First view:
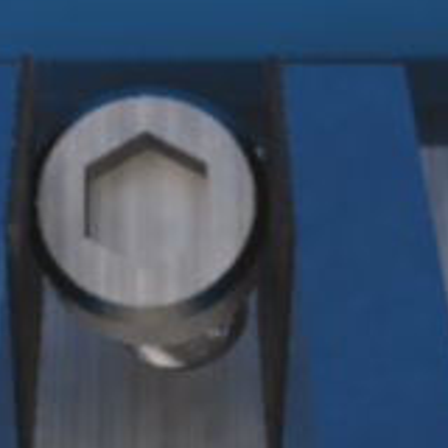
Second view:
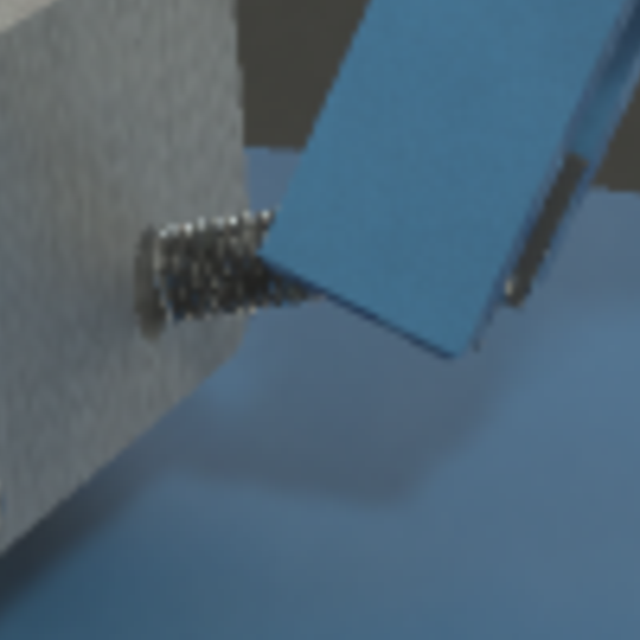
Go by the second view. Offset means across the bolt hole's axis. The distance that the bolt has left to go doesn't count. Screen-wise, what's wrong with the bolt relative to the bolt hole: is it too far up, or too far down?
It's too far up on the screen.
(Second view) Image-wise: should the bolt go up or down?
Down
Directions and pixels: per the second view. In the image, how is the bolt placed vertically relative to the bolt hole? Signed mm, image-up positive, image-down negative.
+1 mm
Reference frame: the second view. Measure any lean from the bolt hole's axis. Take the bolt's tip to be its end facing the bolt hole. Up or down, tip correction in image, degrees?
Up 8°
